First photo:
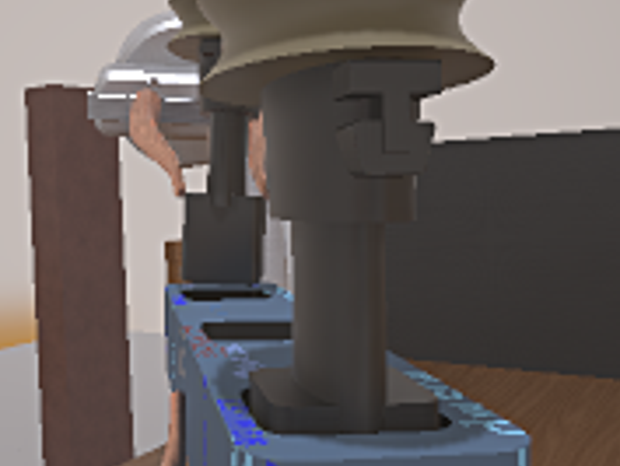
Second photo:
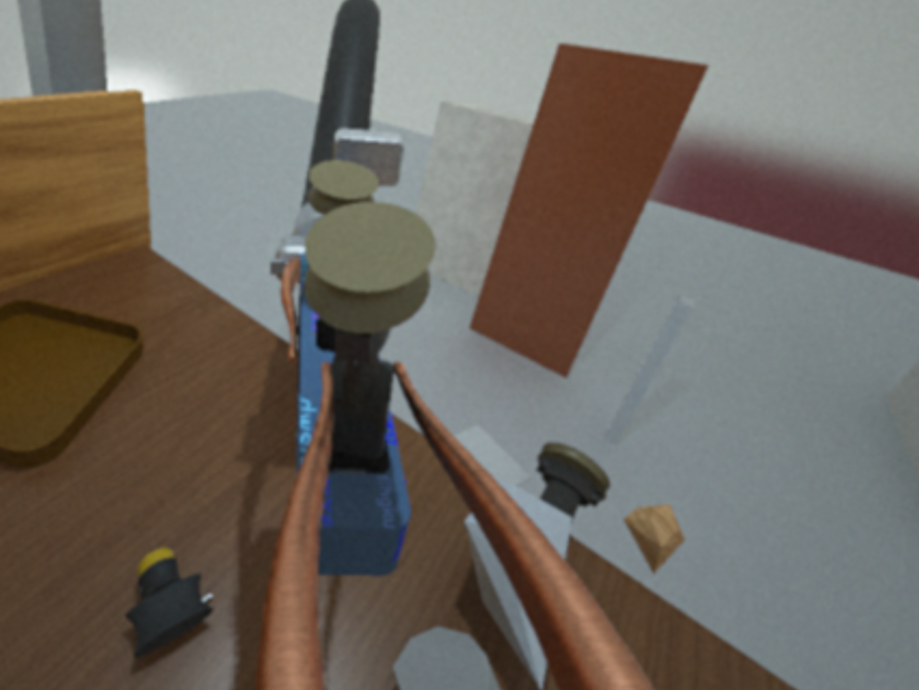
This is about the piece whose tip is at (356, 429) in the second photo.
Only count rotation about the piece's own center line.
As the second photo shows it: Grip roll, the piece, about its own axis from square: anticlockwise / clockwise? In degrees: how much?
clockwise, 16°
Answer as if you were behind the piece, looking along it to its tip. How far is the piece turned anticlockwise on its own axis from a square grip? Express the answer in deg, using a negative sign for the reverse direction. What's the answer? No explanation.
-16
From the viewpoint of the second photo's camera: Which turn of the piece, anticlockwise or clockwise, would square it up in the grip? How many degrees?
anticlockwise, 16°
